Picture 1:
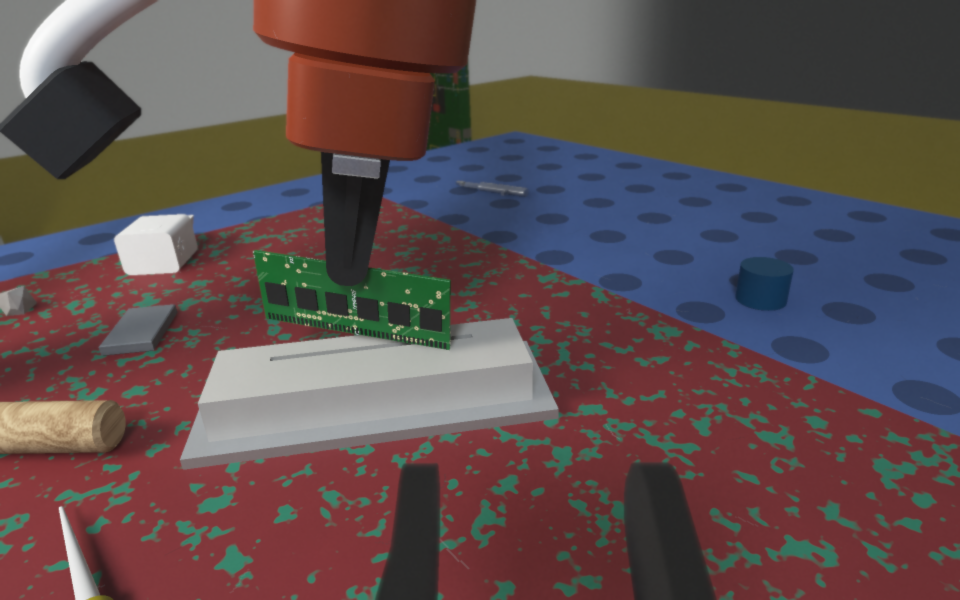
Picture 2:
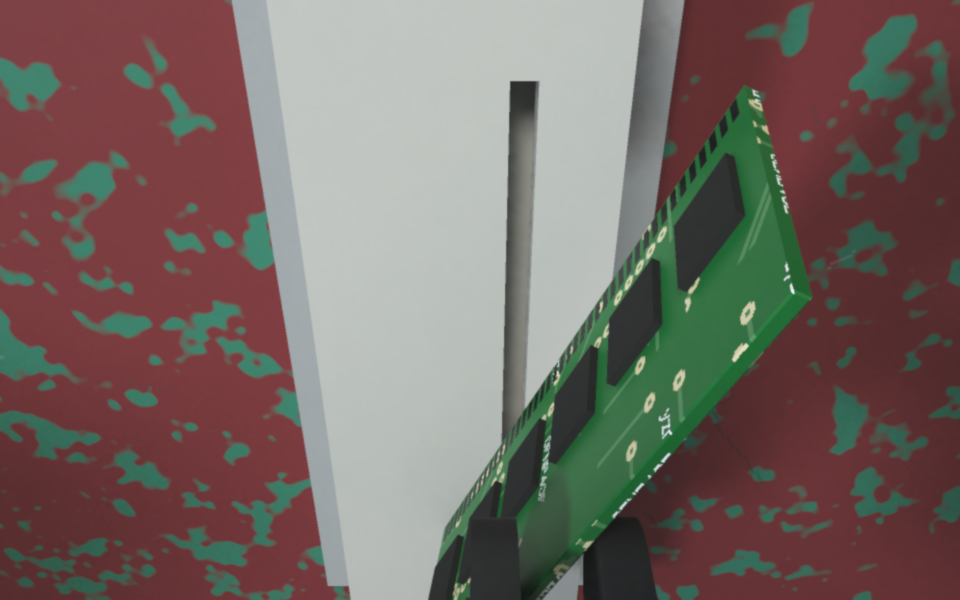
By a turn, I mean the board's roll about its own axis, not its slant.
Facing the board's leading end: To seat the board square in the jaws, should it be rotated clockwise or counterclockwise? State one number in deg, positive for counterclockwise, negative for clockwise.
-23
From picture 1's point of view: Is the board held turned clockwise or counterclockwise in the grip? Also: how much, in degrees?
23° clockwise
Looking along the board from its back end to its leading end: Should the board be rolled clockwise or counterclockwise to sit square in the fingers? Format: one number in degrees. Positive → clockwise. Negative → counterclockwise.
-23
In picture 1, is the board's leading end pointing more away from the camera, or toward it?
away
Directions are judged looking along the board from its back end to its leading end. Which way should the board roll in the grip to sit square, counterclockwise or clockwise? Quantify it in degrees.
23° counterclockwise
